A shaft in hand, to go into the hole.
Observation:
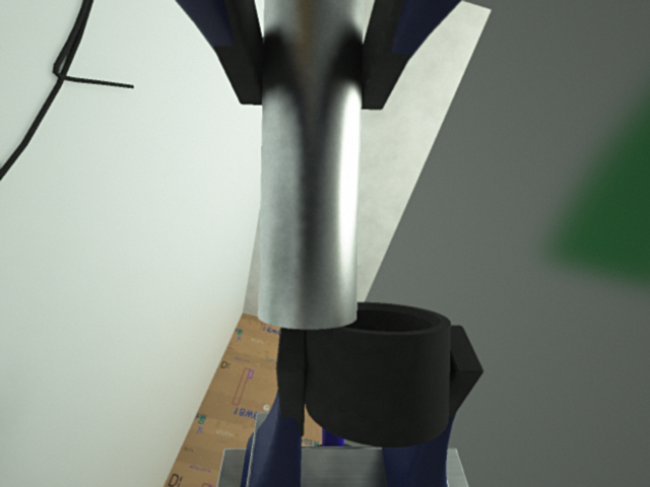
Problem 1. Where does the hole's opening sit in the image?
x=375, y=314
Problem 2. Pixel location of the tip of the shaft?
x=307, y=315
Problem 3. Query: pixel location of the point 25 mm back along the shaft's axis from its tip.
x=309, y=219
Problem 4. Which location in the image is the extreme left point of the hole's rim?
x=322, y=312
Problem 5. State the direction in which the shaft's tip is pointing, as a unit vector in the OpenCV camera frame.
[-0.02, 1.00, 0.01]
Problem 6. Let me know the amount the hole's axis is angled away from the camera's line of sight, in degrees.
78
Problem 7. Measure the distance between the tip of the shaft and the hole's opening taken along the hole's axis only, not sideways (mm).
0
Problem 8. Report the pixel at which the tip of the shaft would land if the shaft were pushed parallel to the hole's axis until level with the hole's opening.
x=307, y=316
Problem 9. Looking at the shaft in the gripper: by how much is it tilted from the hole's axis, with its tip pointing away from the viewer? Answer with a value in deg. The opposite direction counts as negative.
1
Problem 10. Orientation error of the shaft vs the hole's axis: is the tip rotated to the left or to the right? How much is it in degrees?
0°
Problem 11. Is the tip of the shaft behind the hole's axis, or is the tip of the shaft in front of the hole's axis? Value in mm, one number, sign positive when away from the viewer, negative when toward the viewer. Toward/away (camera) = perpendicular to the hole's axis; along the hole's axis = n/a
-5
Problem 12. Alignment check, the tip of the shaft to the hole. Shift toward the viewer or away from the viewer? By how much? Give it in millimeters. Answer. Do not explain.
5 mm away
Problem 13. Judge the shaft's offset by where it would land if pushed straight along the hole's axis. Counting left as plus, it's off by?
18 mm
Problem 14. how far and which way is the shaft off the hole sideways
18 mm left
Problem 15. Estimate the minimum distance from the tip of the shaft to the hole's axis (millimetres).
19
